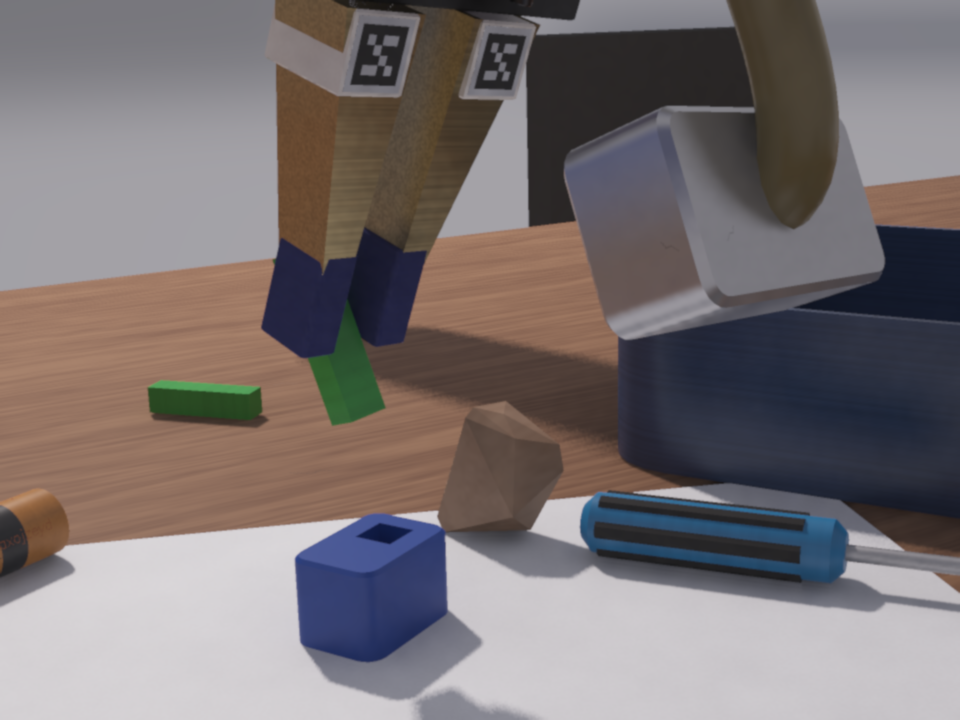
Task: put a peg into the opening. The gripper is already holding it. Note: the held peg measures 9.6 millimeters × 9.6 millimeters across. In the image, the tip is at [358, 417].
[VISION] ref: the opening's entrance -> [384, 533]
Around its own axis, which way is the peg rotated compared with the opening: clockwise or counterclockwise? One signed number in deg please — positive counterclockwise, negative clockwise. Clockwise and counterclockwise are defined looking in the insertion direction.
-21
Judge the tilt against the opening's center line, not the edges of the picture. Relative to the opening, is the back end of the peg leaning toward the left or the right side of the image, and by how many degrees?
Toward the left side, 17 degrees
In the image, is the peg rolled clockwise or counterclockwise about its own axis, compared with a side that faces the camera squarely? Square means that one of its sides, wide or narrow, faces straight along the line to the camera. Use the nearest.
Counterclockwise
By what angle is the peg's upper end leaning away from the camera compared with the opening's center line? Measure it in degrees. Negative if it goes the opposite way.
11
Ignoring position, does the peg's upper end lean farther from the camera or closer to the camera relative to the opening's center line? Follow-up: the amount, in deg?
Farther, 11°
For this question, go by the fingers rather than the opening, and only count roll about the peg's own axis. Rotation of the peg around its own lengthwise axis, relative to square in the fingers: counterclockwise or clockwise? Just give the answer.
Clockwise
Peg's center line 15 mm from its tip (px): [337, 355]
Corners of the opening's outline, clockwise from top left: [355, 536], [379, 522], [413, 530], [389, 544]
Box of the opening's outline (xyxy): [355, 522, 413, 544]
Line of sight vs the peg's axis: 85°
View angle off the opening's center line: 68°
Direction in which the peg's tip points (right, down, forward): [0.33, 0.94, 0.08]
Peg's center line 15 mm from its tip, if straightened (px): [355, 354]
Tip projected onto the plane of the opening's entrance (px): [364, 534]
